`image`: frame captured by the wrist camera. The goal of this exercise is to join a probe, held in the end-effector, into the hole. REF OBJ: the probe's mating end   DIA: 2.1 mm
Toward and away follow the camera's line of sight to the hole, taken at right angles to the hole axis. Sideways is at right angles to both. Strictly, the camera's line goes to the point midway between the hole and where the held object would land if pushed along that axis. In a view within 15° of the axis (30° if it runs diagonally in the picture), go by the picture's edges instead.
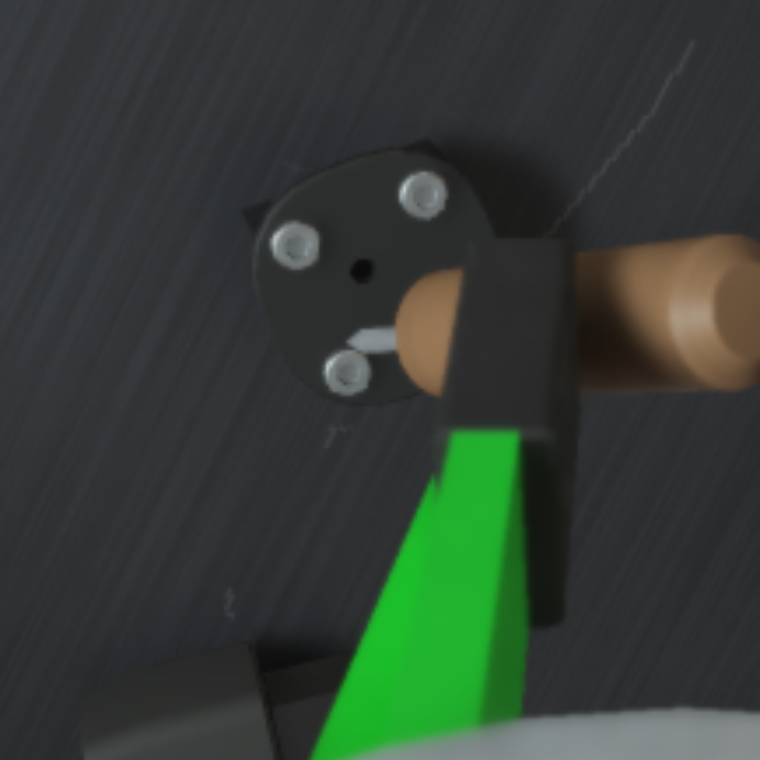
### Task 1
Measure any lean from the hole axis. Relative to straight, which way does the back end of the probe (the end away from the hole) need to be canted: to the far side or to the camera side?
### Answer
Far side
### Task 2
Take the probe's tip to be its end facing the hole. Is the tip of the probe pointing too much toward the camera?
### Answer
No
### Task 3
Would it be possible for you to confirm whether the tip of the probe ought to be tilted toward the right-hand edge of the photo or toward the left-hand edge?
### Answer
It ought to be tilted toward the right-hand edge.
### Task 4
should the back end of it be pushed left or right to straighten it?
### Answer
left
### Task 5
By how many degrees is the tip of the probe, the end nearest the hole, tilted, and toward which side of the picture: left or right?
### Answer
25.5° to the left
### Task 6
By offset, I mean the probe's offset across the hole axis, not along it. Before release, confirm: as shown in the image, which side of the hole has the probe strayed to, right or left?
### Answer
Left
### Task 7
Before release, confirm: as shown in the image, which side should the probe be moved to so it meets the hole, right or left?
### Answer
Right
